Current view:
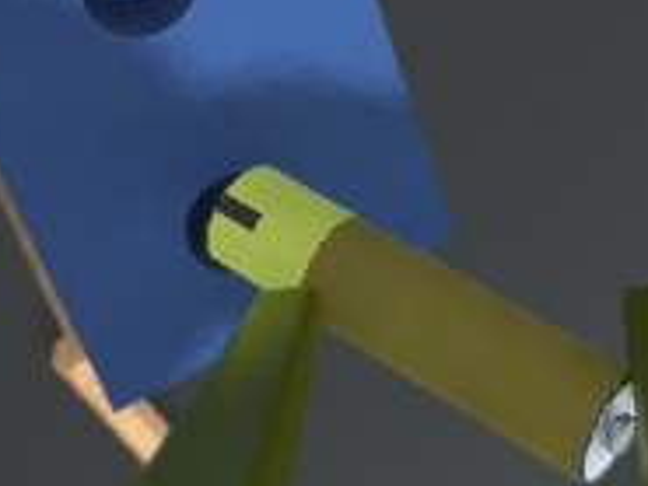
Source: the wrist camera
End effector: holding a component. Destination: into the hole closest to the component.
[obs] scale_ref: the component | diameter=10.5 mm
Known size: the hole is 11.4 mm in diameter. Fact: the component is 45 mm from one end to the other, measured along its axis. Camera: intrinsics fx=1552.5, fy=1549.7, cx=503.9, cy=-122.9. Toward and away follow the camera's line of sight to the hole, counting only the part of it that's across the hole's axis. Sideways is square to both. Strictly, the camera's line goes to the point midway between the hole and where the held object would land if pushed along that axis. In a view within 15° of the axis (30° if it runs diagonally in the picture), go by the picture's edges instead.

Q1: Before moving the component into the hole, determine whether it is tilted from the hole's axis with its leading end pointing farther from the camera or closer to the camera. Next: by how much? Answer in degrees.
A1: Closer, 25 deg
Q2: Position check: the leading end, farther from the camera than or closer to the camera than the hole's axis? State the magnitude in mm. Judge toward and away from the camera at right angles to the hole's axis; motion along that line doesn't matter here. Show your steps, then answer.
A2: Leading end at (241, 211), hole at (238, 222)
Gap along the axis ≈ 5.2 mm
Pushed straight in, it lands at (227, 189)
Its miss has a component of 34.1 px closer to the camera
Scale that way ≈ 8.21 px/mm
Offset = 34.1 / 8.21 = 4.2 mm
Final answer: Closer, 4.2 mm
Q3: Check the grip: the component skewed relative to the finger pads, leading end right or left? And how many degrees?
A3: Left, 55 deg
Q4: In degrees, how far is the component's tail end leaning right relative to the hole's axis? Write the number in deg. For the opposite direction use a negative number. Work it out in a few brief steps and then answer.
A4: Leading end at (241, 211)
30 mm back along its center line: (483, 353)
If it were straight, that would be at (338, 370)
The difference has a component of 137.7 px right
At about 11.58 px/mm, that's 137.7 / 11.58 = 11.9 mm
Its tail end leans asin(11.9 / 30) = 23° that way, so its leading end points left
Final answer: 23
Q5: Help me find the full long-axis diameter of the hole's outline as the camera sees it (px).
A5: 112 px
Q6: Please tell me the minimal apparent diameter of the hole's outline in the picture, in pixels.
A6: 92 px
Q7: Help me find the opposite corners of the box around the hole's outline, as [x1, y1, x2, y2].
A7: [184, 172, 290, 271]
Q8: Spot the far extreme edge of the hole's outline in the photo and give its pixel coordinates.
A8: (262, 261)
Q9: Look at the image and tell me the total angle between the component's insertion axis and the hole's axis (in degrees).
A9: 34 deg
